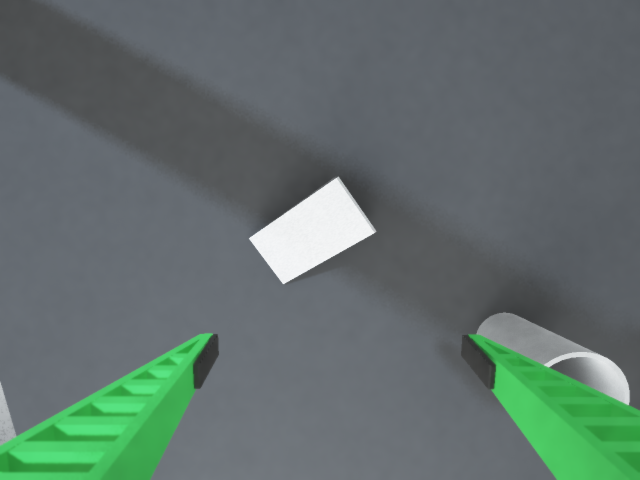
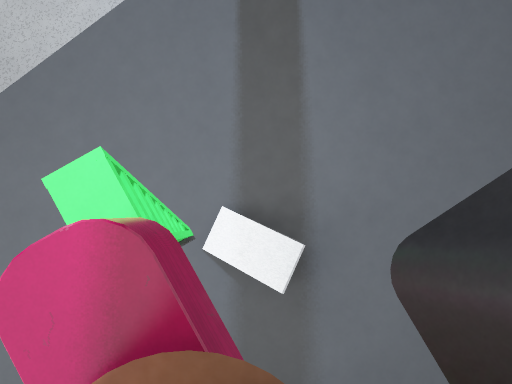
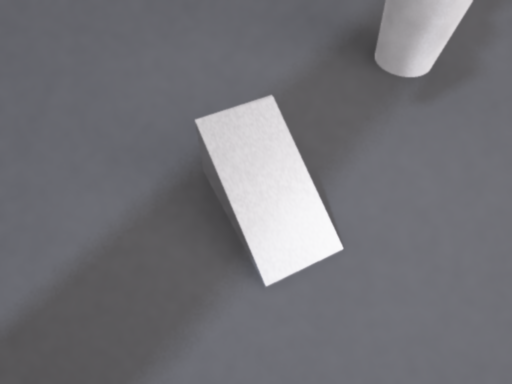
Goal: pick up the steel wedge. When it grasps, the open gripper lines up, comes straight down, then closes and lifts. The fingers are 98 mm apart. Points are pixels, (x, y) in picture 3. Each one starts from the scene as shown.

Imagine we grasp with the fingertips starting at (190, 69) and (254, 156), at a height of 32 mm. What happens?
A finger hits the steel wedge on the way in.

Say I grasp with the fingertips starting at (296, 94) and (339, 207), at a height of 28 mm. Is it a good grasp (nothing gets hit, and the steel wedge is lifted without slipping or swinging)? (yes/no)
no
